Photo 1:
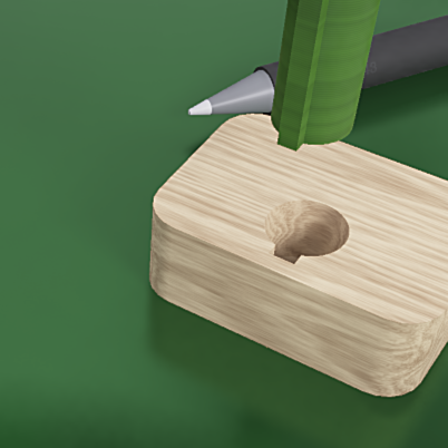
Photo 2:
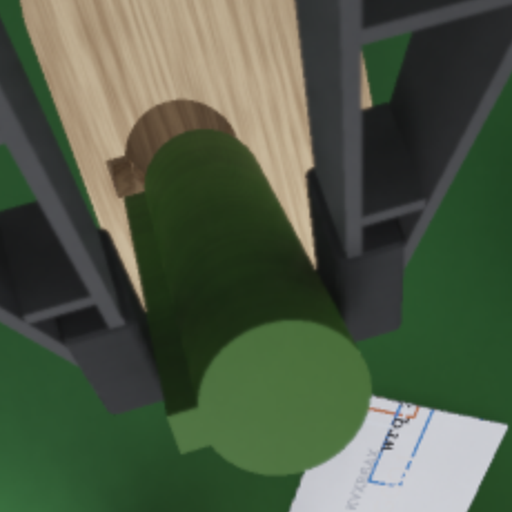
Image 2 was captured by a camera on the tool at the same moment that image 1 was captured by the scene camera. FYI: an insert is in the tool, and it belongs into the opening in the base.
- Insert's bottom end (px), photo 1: (311, 119)
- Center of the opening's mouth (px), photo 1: (306, 227)
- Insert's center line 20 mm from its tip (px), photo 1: (324, 50)
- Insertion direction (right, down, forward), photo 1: [0.03, 0.64, 0.77]
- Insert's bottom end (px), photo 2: (205, 190)
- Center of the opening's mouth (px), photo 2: (184, 159)
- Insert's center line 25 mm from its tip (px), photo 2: (226, 244)
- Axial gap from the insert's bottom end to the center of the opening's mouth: 33 mm
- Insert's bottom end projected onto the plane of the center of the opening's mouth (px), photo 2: (183, 134)
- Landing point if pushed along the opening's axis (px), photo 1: (293, 218)

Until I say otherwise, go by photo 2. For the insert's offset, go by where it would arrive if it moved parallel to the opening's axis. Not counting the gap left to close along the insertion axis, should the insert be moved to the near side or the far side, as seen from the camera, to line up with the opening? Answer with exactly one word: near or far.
far

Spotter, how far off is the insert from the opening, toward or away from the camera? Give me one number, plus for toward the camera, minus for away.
+5 mm

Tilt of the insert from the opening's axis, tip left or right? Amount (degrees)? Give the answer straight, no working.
0 degrees

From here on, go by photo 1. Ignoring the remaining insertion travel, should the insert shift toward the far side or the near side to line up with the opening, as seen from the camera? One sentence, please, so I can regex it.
It should shift toward the near side.

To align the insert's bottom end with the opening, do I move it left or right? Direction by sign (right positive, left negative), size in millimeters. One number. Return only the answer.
4
